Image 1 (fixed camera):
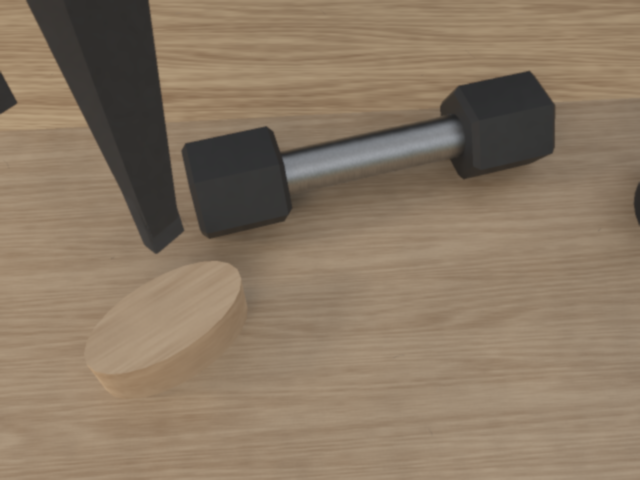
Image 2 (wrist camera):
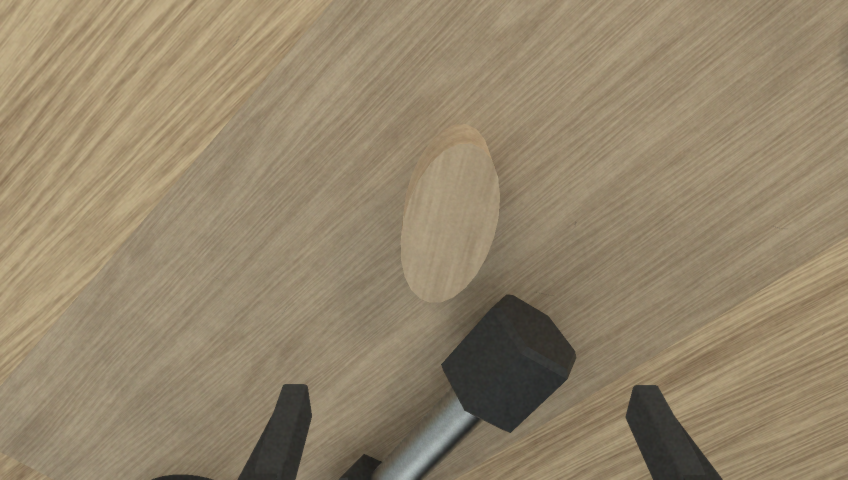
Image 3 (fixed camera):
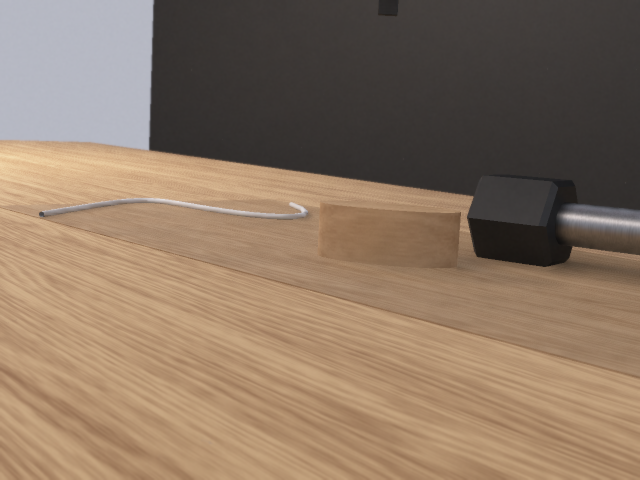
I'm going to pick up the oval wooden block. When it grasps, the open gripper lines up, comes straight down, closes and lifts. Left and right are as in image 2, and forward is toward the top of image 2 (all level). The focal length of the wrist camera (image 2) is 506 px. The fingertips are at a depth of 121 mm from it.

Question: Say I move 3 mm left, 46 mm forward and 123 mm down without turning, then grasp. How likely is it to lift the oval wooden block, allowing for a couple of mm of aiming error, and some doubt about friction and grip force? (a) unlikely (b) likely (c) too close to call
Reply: a
